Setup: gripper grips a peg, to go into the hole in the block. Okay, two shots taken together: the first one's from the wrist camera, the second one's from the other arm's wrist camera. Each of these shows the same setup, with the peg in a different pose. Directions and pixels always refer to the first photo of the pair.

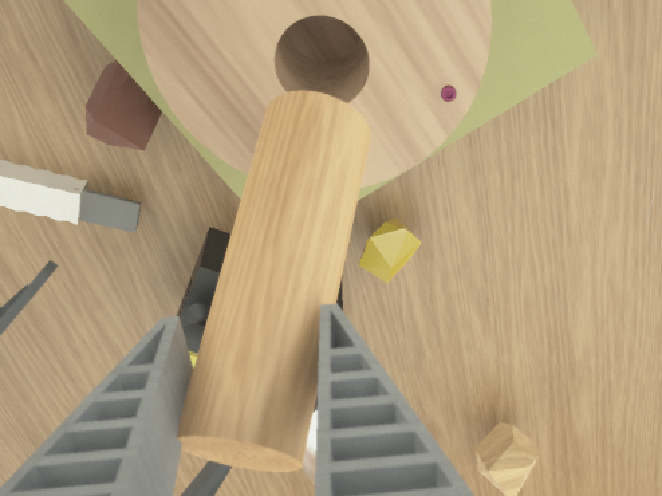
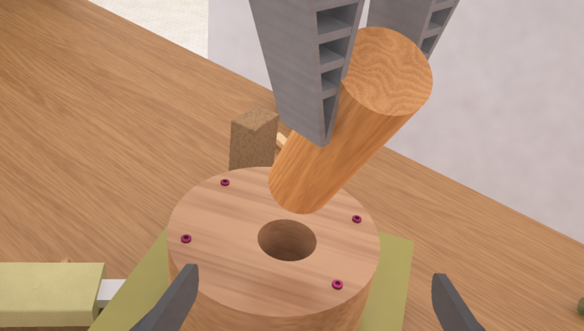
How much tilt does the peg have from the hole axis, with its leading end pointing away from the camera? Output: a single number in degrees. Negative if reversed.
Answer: -31
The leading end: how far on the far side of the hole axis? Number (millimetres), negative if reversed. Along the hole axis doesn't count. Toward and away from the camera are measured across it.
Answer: 3.5
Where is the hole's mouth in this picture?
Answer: (322, 64)
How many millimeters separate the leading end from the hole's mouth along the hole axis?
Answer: 33.5 mm

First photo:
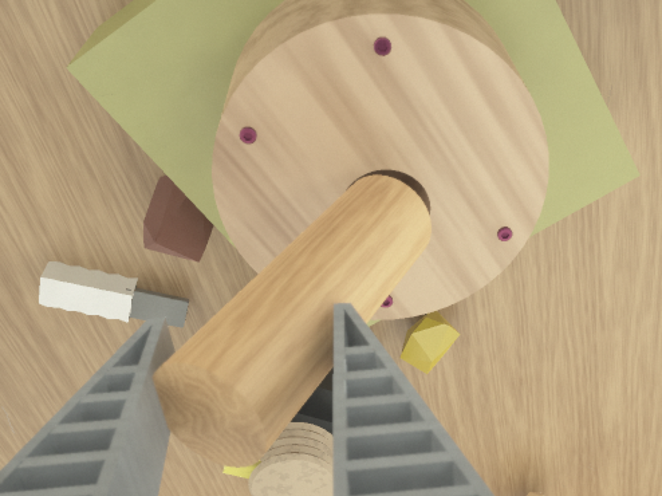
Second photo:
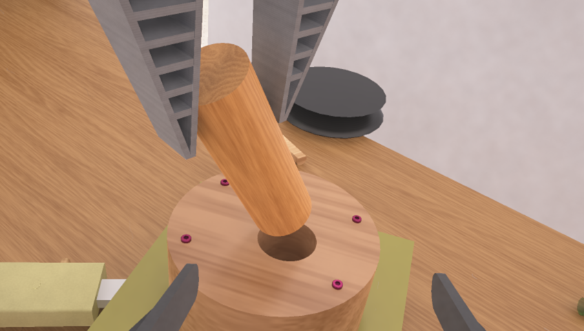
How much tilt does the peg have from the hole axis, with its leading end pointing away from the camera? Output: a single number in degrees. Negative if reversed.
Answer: 3
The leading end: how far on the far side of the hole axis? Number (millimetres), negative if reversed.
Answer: -5.1
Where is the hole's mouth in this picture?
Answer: (385, 211)
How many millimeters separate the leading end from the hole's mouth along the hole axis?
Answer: 13.6 mm
